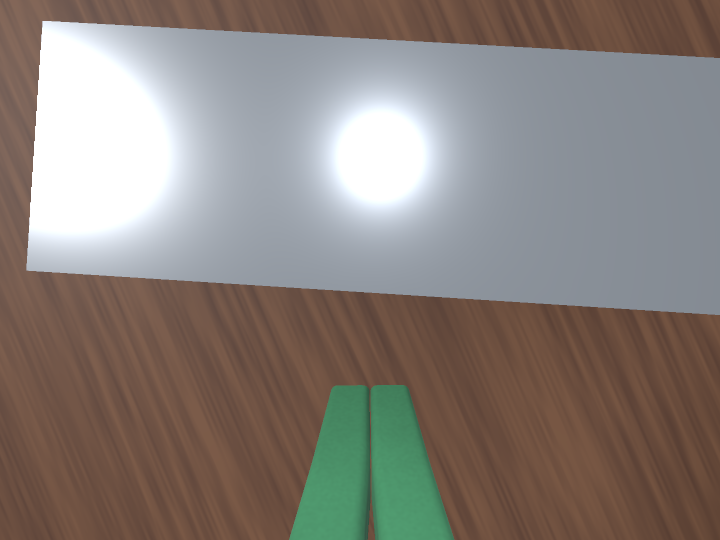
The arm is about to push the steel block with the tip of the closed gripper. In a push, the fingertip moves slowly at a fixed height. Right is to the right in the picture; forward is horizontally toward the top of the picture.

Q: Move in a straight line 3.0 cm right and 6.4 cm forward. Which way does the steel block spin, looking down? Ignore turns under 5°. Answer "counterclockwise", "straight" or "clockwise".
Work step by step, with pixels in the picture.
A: The push goes from (370, 408) to (520, 87).
In the picture, it goes mostly up.
The center of mass is at (385, 189).
The push's line passes right of the center of mass.
Pushing up, right of the center of mass, turns it counterclockwise.
Answer: counterclockwise

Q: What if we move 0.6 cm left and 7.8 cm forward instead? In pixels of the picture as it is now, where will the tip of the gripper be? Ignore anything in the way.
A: (337, 17)

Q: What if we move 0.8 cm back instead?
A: (370, 451)

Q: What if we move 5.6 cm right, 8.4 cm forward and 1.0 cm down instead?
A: (629, 8)

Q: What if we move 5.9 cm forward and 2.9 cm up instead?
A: (370, 44)

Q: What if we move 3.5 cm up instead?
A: (370, 482)
